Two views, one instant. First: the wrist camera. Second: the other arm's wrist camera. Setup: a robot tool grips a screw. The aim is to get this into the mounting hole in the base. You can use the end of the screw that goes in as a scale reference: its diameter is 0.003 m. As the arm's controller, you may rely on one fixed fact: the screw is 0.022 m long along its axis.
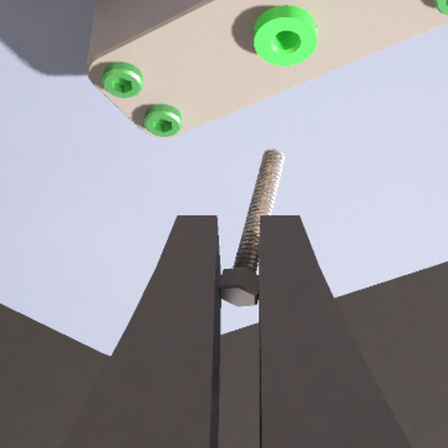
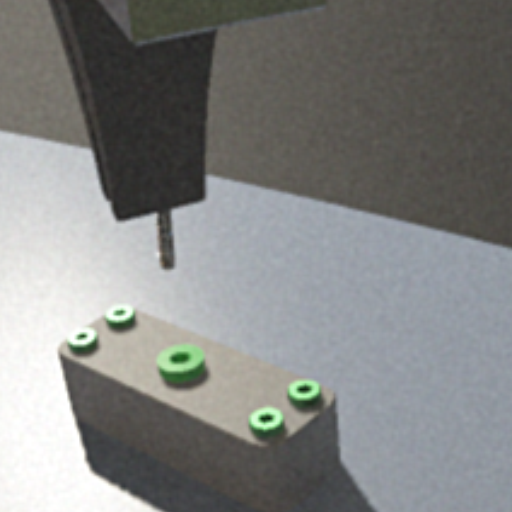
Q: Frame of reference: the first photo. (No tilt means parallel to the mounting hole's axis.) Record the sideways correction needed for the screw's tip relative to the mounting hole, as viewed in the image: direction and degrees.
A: Left, 12.4°

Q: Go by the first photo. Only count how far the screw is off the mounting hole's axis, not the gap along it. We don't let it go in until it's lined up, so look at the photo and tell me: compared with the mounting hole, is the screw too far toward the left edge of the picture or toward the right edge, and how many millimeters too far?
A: Toward the left edge, 2.0 mm

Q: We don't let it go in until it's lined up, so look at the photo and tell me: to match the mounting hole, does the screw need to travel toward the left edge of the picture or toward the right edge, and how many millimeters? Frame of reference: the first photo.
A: Toward the right edge, 2.0 mm
